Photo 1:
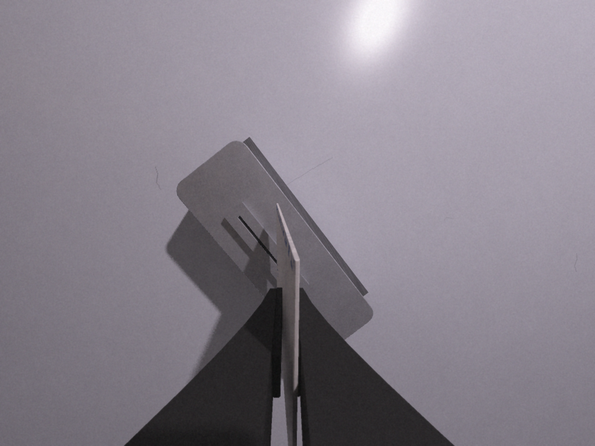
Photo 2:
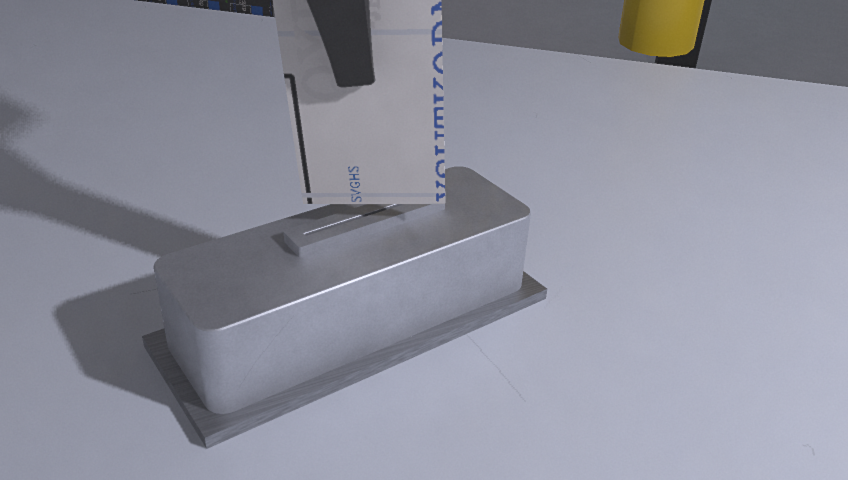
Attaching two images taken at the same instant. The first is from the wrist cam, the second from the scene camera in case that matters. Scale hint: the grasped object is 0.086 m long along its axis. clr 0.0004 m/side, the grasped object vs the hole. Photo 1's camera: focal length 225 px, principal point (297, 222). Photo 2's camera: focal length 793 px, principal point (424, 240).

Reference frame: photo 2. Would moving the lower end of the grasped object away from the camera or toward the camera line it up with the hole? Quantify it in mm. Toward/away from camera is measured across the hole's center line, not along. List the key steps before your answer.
Photo 2: leading end at (374, 203), hole at (367, 214)
Photo 1: leading end at (277, 251), hole at (268, 252)
Let g be the gap along the axis, d the offset away from photo 2's camera, and s the offset to the right in photo 2
s ≈ 2.4 mm
In photo 2 it looks 4.0 mm out along the axis: 0.85 g + 0.52 d = 4.0
In photo 1 it looks 4.9 mm across the axis (right is positive): -0.94 d - 0.33 s = 4.9
Solving: g = 8.4 mm, d = -6.1 mm
Final answer: Away, 6.1 mm

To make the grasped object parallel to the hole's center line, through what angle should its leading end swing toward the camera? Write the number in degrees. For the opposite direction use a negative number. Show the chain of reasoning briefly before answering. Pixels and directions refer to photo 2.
Leading end at (374, 203)
30 mm back along its center line: (368, 133)
If it were straight, that would be at (374, 131)
The difference has a component of 2.0 px toward the camera
At about 1.23 px/mm, that's 2.0 / 1.23 = 1.6 mm
Its back end leans asin(1.6 / 30) = 3° that way, so its leading end points away from the camera
Final answer: 3

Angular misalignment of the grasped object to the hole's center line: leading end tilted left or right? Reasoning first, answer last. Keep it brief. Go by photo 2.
Leading end at (374, 203)
30 mm back along its center line: (368, 133)
If it were straight, that would be at (374, 131)
The difference has a component of 6.4 px left
At about 2.81 px/mm, that's 6.4 / 2.81 = 2.3 mm
Its back end leans asin(2.3 / 30) = 4° that way, so its leading end points right
Final answer: Right

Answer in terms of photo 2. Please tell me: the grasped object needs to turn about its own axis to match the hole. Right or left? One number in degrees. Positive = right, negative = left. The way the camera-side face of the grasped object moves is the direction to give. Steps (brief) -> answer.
Across its leading end, its midline runs from (306, 203) to (441, 203)
Matched to the hole, that would run from (314, 227) to (429, 181)
So it's rolled about 38° left
Final answer: 38

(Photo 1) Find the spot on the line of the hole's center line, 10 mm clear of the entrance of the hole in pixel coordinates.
(267, 257)

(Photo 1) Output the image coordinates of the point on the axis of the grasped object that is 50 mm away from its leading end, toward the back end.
(283, 296)

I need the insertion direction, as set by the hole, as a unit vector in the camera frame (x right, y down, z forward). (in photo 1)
[-0.07, -0.13, 0.99]

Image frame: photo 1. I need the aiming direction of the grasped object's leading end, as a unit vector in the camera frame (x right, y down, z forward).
[-0.13, -0.20, 0.97]

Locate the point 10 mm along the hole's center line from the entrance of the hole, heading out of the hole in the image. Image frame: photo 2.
(367, 192)

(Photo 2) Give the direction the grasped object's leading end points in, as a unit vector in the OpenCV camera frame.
[0.03, 0.80, 0.60]

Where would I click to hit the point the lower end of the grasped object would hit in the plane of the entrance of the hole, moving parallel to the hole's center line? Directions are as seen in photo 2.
(373, 222)

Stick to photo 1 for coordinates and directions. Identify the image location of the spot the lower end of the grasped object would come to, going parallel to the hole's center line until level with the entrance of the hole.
(277, 247)

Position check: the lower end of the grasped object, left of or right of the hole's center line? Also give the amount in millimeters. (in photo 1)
Right, 5.8 mm

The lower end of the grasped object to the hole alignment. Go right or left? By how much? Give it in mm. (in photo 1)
Left, 5.8 mm
